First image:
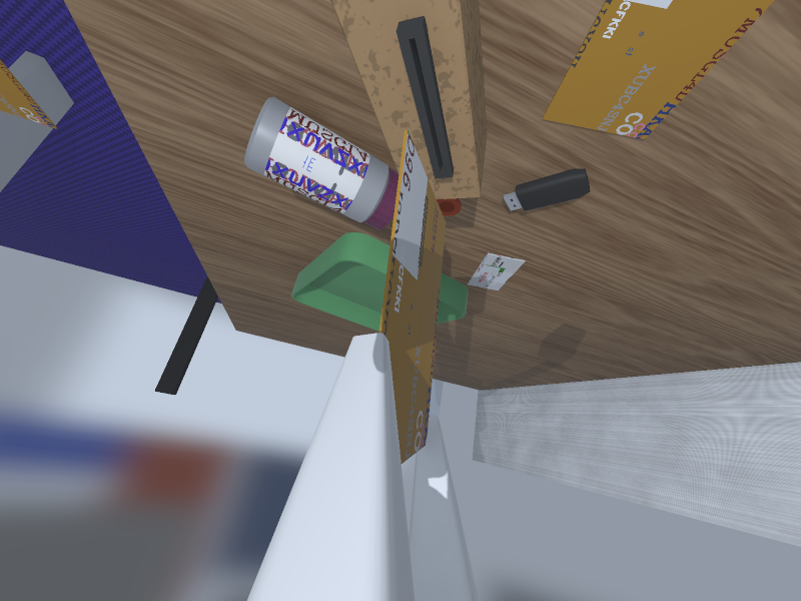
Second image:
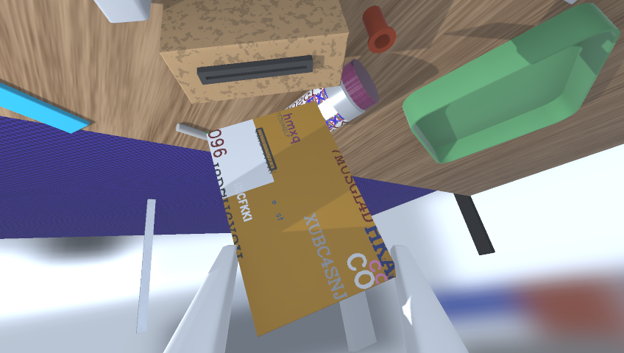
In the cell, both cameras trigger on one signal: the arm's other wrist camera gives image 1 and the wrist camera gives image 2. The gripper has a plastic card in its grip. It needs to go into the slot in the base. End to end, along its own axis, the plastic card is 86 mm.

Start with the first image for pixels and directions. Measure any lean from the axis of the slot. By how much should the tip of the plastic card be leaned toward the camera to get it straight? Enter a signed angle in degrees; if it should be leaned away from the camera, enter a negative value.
-10.1°
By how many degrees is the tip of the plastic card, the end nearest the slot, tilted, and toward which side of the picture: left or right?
4.4° to the left
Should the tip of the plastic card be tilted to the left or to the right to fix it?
The tip should be tilted to the right.
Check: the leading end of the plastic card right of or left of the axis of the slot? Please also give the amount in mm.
Right, 4.5 mm
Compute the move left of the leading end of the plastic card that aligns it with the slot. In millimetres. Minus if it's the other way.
+4.5
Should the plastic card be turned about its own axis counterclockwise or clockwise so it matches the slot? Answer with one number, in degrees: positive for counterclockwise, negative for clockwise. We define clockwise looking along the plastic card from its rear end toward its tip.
0.0
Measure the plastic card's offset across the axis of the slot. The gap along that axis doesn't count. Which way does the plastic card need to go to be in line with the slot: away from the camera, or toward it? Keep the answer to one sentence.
It needs to go away from the camera.
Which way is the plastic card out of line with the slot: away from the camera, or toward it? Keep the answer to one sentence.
It is out of line toward the camera.
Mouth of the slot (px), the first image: (430, 118)
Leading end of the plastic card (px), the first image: (429, 186)
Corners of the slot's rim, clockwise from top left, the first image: (409, 40), (415, 39), (444, 171), (440, 172)
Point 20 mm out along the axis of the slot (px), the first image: (422, 157)
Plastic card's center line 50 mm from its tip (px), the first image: (414, 334)
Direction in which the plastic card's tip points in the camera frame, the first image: [0.11, -0.97, 0.22]
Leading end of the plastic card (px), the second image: (262, 116)
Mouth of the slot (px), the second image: (257, 72)
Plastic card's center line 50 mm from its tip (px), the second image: (297, 211)
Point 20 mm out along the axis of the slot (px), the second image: (260, 101)
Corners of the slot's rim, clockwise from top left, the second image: (206, 77), (306, 65), (306, 68), (207, 79)
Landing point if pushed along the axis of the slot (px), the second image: (256, 65)
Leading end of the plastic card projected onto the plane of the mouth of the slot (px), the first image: (442, 118)
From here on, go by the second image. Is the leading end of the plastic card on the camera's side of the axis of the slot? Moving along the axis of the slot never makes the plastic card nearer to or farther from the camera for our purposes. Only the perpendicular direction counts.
Yes
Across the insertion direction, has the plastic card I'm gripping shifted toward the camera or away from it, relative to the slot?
It has shifted toward the camera.
